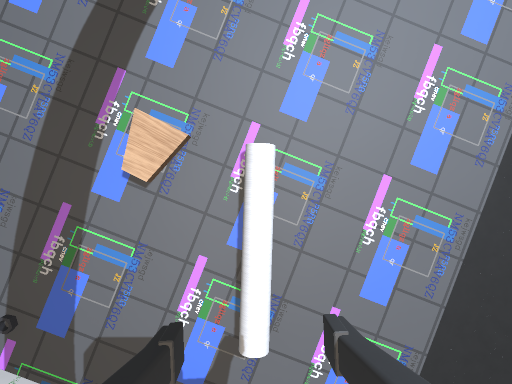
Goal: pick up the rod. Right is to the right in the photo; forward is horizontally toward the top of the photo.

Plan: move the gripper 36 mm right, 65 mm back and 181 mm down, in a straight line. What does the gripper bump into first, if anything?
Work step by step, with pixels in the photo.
Path of the gripper's tip: (254, 337) to (283, 316)
Height above the table: 178 mm to -2 mm
After 162 mm, a finger hits the rod at (247, 328).
Answer: The rod

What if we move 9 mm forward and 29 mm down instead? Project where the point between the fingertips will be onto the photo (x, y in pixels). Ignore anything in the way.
(253, 296)

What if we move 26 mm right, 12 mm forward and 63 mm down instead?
(288, 275)

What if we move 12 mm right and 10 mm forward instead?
(279, 316)

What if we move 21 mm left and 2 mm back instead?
(210, 341)

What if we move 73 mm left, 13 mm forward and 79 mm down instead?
(153, 268)

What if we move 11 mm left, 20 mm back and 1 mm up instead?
(230, 380)

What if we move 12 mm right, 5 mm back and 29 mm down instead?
(273, 321)

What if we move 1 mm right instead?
(255, 337)
